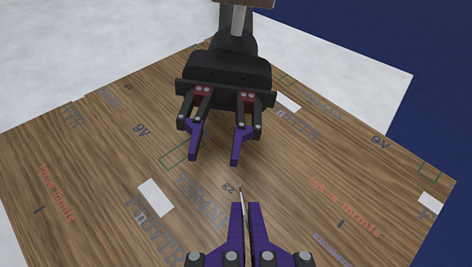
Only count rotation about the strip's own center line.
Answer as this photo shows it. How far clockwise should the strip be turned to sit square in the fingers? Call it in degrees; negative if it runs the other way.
13
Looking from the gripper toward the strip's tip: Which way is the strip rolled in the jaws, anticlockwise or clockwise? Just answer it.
Anticlockwise
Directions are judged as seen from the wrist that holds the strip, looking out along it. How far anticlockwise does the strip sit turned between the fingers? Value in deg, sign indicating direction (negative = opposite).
13
